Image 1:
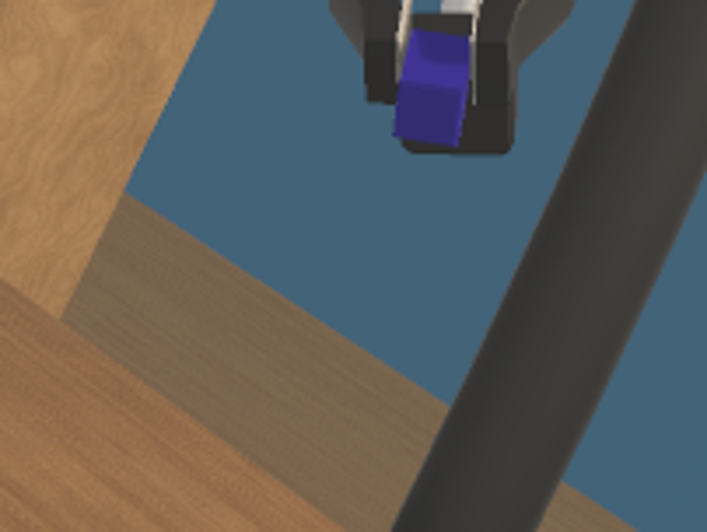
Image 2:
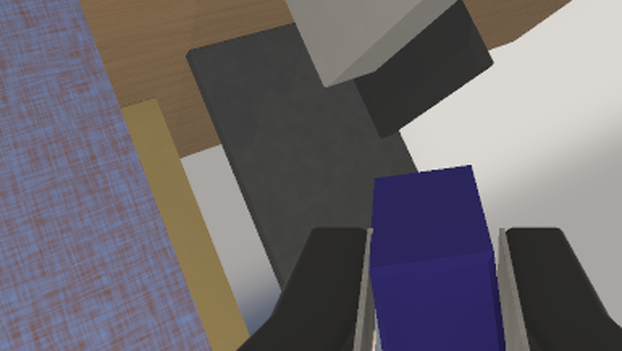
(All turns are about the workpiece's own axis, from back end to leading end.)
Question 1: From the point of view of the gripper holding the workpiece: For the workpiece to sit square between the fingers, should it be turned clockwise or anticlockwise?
Clockwise

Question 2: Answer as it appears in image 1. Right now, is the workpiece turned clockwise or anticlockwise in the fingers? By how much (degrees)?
Clockwise, 8°
